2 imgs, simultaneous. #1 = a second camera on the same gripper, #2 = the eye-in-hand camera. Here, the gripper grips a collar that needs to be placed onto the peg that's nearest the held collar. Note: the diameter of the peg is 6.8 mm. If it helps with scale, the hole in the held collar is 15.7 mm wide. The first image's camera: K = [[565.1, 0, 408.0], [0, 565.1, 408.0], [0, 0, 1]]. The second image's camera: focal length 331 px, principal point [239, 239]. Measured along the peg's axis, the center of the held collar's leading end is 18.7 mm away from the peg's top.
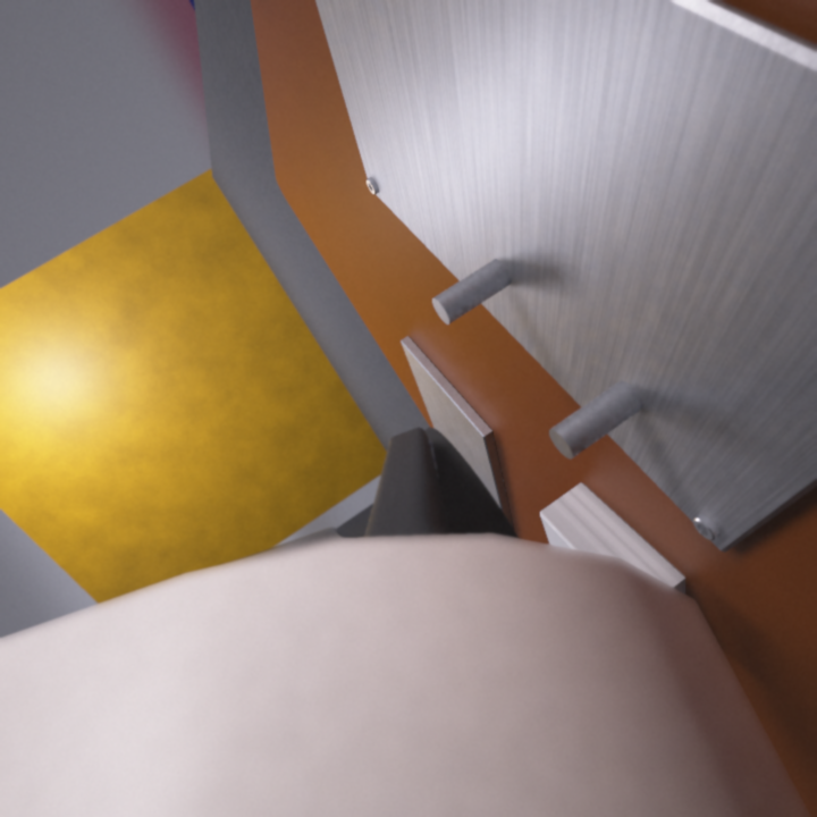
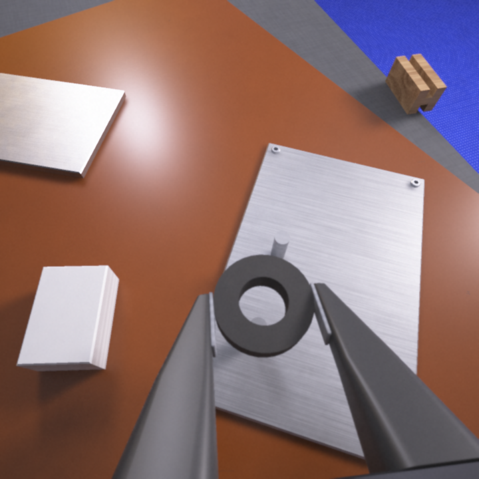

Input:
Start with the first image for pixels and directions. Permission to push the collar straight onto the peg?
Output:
Yes. It's lined up and straight, so push it straight on.
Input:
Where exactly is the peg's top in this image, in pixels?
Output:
[560, 444]
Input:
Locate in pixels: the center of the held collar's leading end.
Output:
[477, 496]
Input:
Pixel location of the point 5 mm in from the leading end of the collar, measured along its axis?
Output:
[455, 511]
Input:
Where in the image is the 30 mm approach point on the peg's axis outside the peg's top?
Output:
[430, 535]
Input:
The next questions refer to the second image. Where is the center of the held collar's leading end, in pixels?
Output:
[261, 308]
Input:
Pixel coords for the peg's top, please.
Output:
[258, 325]
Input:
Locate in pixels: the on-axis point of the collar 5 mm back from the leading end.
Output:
[262, 303]
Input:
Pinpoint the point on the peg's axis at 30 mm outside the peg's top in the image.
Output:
[265, 301]
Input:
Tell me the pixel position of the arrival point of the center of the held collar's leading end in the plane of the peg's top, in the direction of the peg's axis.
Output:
[257, 322]
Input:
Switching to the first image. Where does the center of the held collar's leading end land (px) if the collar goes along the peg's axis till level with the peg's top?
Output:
[556, 440]
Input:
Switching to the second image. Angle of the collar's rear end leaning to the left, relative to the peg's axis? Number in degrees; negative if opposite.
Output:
0
